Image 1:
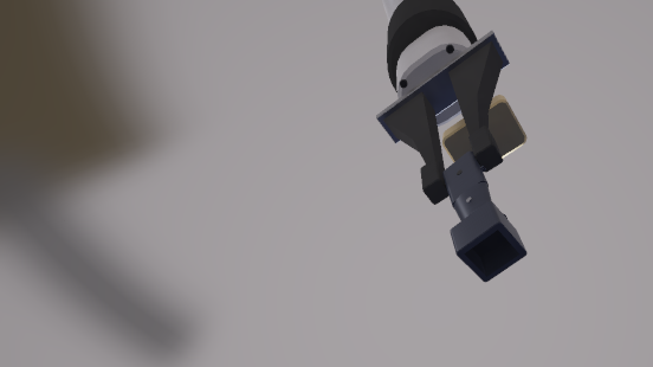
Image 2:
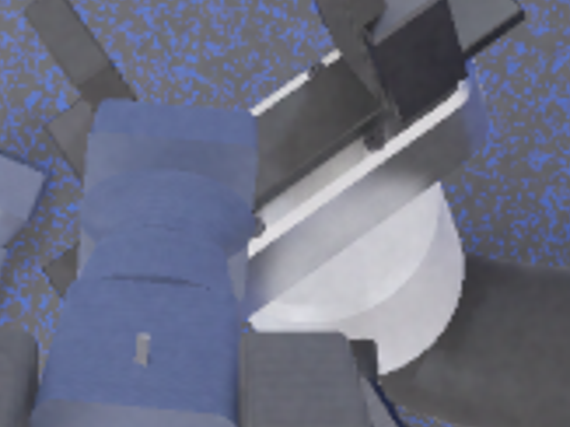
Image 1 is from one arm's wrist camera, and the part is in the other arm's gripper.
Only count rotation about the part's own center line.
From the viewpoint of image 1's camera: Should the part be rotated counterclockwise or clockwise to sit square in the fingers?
Clockwise
